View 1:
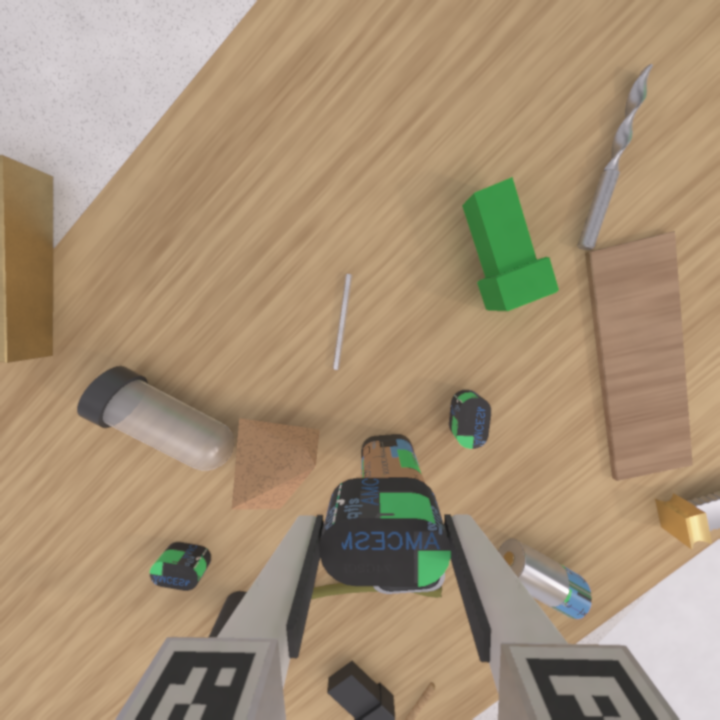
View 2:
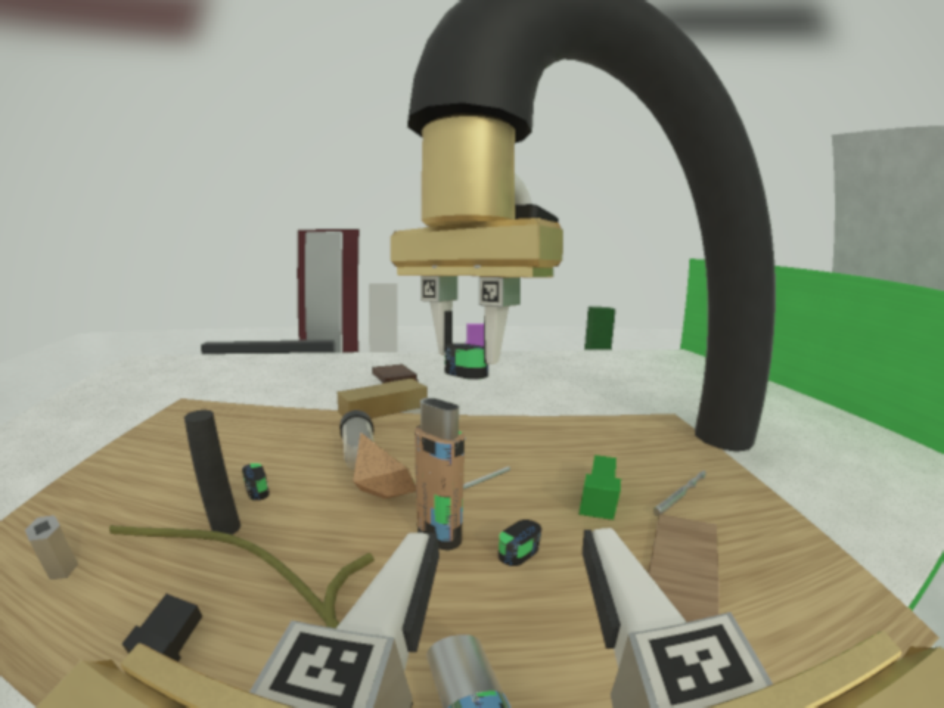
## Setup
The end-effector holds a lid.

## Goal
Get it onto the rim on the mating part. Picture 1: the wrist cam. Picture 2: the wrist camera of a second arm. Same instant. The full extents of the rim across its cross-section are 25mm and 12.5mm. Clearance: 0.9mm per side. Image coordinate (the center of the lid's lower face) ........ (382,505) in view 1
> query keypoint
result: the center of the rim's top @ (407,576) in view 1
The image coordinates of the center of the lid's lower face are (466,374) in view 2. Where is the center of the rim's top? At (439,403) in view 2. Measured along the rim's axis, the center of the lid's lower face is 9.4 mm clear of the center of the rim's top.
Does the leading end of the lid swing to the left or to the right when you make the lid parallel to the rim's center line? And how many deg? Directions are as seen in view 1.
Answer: 2.4° left

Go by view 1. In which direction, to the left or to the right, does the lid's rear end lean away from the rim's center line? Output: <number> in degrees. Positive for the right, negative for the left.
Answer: -2.4

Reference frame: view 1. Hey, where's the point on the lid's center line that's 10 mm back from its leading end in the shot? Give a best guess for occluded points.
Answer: (383,529)

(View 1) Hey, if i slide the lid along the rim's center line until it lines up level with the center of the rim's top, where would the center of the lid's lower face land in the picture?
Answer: (380,487)

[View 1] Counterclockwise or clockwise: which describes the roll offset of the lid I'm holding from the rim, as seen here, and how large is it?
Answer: Clockwise, 2.8°.

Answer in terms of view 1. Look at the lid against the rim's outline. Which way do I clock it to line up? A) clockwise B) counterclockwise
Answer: B

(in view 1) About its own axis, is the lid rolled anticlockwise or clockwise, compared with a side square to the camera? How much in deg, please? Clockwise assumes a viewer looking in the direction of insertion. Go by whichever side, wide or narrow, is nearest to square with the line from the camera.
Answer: 0.0°

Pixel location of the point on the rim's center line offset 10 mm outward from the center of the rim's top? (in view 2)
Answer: (439,387)

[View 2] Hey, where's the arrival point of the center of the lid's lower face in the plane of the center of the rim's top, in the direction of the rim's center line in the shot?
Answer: (465,388)

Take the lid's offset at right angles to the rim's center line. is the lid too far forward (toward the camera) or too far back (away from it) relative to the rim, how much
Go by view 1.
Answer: too far forward, 33.5 mm

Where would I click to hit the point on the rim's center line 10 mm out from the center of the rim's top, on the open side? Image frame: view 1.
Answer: (412,603)

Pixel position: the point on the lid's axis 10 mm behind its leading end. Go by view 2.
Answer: (466,359)

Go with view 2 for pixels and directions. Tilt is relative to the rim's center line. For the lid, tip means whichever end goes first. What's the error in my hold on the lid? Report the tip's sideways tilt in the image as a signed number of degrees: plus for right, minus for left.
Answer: 2.2°
